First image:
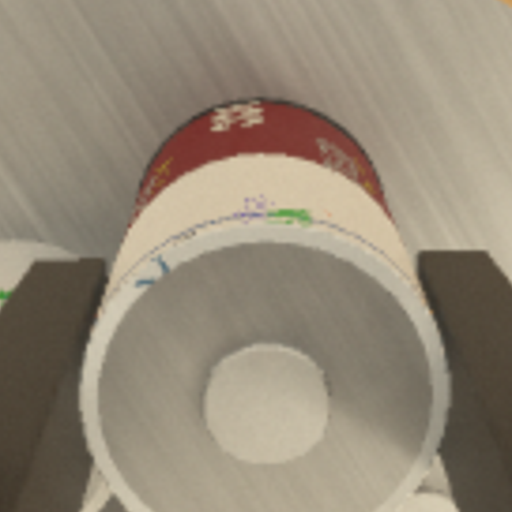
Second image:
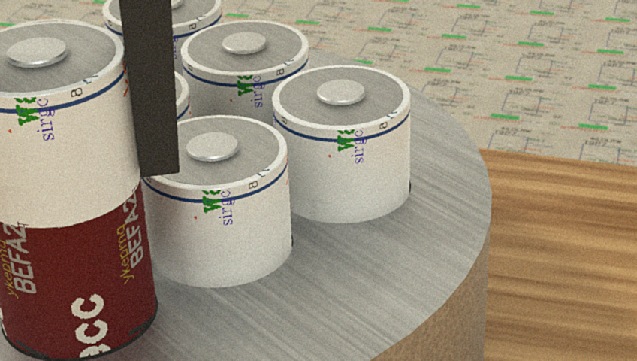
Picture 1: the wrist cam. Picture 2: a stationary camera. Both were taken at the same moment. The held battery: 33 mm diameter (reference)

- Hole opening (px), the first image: x=261, y=221
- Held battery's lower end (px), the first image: x=261, y=223
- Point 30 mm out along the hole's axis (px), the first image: x=262, y=291
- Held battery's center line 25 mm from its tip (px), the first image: x=263, y=279
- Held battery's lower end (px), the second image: x=79, y=310
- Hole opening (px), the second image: x=80, y=312
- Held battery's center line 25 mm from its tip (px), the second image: x=63, y=213
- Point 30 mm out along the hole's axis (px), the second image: x=61, y=194
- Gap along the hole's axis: 0.2 mm
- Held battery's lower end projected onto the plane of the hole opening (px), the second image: x=80, y=311
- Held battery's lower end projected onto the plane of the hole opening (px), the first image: x=261, y=223
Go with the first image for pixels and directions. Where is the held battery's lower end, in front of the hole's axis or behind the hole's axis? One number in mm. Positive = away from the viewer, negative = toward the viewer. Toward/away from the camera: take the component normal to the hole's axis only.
+0.2
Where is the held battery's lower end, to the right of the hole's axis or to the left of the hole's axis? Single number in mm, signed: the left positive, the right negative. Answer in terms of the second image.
0.0
